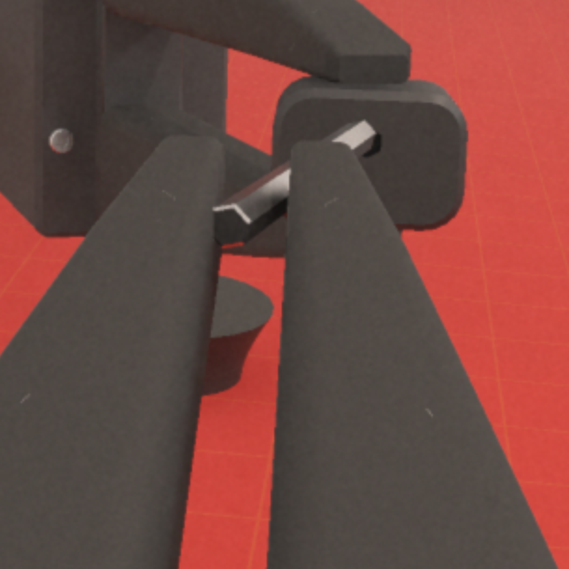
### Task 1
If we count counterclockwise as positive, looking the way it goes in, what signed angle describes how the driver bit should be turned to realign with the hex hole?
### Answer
15°
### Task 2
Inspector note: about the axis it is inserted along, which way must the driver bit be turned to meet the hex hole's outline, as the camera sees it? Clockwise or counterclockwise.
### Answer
counterclockwise
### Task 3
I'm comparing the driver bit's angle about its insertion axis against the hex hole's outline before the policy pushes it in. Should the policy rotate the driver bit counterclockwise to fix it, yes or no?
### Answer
Yes.
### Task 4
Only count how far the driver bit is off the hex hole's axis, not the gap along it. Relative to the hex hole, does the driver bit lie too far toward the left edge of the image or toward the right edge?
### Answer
It lies too far toward the left edge.
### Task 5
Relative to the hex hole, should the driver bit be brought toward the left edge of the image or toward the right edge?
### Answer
It should be brought toward the right edge.
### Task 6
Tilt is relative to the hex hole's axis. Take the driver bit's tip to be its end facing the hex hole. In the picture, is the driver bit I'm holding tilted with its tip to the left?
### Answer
No
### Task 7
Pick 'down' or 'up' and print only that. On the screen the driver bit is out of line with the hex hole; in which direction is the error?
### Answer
up
